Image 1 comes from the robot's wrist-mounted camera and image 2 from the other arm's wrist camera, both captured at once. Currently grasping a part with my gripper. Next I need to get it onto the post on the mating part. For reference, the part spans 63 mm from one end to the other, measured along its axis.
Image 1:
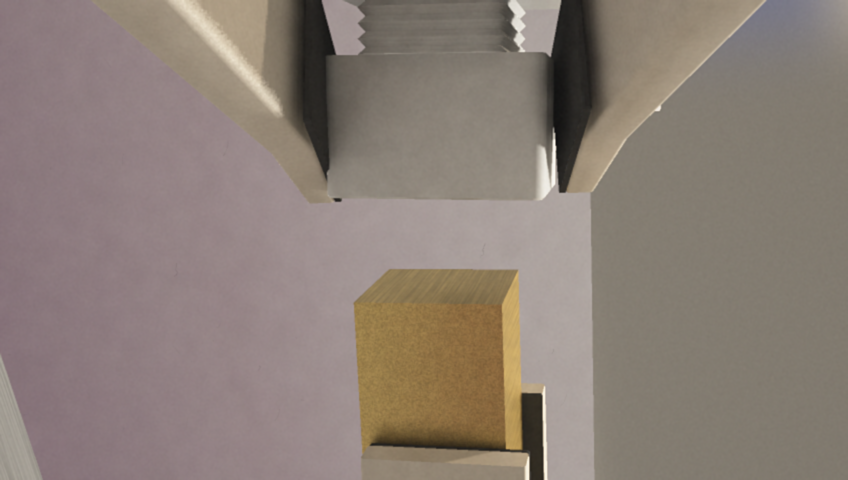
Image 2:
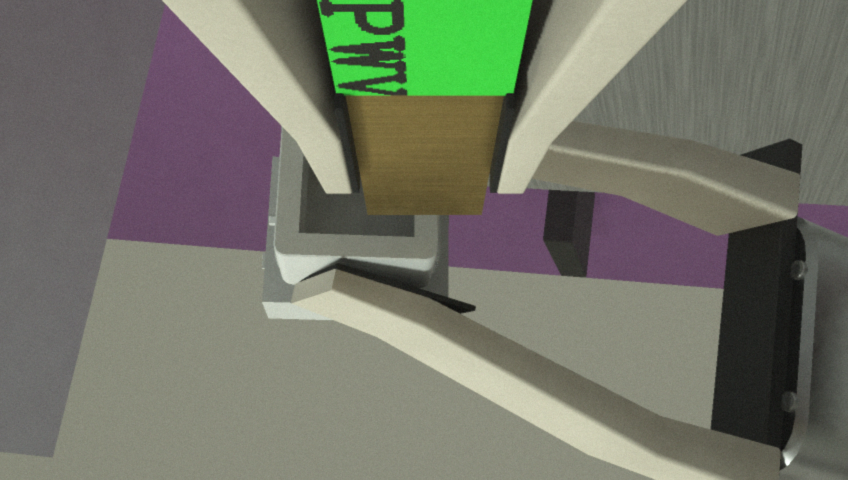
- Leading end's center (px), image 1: [449, 191]
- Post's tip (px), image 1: [440, 285]
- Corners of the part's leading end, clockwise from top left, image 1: [323, 198], [376, 183], [555, 184], [543, 201]
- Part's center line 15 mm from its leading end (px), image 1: [449, 95]
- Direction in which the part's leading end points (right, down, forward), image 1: [0.00, 0.99, 0.12]
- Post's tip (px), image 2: [424, 161]
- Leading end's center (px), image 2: [358, 181]
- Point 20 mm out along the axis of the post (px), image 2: [424, 197]
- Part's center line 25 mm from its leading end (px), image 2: [358, 222]
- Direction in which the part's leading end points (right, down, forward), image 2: [0.07, -0.32, -0.94]
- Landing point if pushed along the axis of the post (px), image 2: [354, 158]
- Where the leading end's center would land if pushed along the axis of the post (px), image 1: [452, 265]
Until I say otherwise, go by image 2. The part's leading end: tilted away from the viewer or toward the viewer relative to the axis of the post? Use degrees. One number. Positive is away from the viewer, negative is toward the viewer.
1
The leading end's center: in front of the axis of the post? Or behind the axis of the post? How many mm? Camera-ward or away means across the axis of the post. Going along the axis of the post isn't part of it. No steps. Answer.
1.9 mm behind
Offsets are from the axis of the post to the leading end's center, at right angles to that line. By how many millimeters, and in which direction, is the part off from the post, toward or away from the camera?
1.9 mm away from the camera
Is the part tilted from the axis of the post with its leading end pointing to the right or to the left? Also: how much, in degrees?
4 degrees right
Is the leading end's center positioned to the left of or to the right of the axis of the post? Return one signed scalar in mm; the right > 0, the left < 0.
-12.9
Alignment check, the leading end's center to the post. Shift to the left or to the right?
Right
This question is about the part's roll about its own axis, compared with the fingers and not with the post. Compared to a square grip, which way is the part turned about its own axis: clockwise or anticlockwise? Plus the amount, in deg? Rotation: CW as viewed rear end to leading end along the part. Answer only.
10 degrees clockwise
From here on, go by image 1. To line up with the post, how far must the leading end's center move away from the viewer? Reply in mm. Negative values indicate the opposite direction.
-13.0
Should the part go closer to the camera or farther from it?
Closer
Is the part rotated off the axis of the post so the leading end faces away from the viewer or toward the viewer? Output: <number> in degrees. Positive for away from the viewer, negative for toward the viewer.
-4
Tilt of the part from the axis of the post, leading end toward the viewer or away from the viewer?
Toward
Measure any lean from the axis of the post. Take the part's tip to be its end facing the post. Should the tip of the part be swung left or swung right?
It should be swung right.
